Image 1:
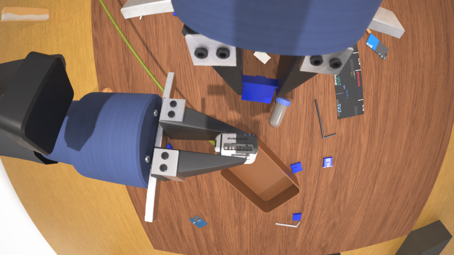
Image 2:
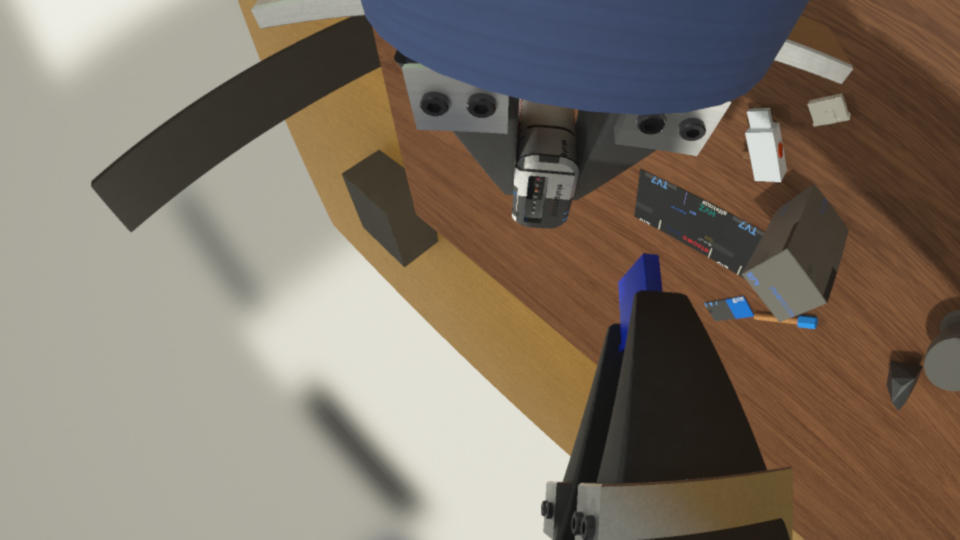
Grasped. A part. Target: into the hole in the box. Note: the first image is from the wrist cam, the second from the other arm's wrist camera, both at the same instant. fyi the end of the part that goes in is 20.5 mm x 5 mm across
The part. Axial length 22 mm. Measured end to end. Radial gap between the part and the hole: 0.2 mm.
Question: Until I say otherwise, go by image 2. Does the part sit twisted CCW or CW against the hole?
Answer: It sits twisted 4° CW.
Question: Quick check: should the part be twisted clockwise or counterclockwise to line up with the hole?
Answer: counterclockwise
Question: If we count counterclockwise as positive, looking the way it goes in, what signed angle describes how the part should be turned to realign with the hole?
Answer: 4°
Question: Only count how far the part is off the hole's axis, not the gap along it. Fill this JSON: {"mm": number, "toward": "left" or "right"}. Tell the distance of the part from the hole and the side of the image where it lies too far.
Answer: {"mm": 28, "toward": "right"}
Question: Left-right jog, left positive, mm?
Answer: 28 mm
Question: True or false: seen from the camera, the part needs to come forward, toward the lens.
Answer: True
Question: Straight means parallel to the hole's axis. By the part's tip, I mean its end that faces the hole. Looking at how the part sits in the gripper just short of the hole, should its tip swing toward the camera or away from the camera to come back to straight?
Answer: Its tip should swing 4° away from the camera.
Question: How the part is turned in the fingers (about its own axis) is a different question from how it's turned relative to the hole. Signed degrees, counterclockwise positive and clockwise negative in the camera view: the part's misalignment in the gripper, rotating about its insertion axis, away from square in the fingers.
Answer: -3°
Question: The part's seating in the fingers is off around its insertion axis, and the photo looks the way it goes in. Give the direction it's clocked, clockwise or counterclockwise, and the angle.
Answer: clockwise, 3°
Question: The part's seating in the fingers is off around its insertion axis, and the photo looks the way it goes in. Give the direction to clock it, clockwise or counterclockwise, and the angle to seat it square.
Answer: counterclockwise, 3°
